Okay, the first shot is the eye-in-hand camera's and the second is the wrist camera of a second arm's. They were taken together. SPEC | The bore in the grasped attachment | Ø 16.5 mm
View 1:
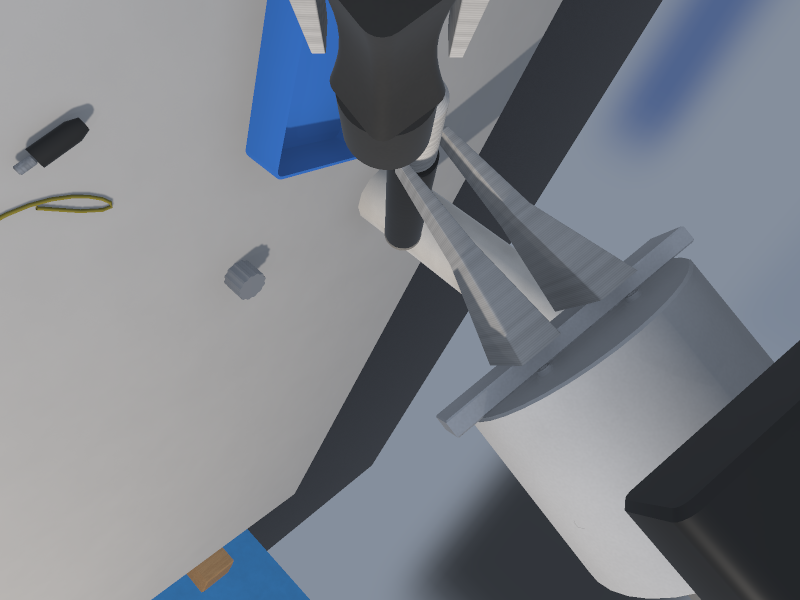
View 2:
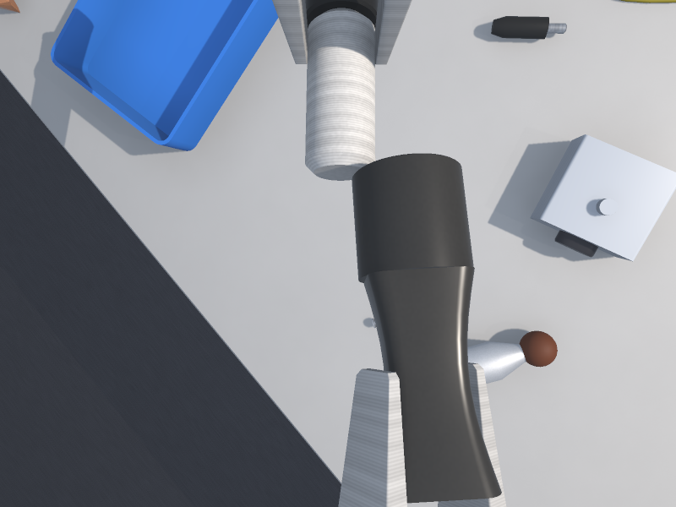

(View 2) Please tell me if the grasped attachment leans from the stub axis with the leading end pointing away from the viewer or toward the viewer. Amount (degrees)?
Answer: Away, 3.8°
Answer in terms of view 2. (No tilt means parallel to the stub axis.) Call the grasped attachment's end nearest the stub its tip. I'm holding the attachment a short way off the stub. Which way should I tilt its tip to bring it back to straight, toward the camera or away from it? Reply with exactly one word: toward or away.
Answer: toward
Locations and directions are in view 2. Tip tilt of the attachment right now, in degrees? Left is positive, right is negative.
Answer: +4.1°
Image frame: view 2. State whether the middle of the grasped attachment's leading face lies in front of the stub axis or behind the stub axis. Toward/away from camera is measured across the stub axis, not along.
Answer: In front
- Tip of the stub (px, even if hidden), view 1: [421, 92]
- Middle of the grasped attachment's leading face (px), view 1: [387, 127]
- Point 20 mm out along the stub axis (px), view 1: [428, 42]
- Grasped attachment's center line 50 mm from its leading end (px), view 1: [388, 3]
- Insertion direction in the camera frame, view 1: [-0.03, 0.20, 0.98]
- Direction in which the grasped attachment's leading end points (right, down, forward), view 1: [-0.02, 0.10, 0.99]
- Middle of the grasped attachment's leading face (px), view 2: [405, 175]
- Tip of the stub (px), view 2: [340, 173]
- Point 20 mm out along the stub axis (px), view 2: [339, 263]
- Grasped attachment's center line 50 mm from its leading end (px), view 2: [428, 422]
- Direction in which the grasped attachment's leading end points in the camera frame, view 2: [-0.06, -0.98, 0.21]
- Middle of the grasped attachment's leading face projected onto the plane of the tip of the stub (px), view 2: [405, 169]
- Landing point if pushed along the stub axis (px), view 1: [386, 129]
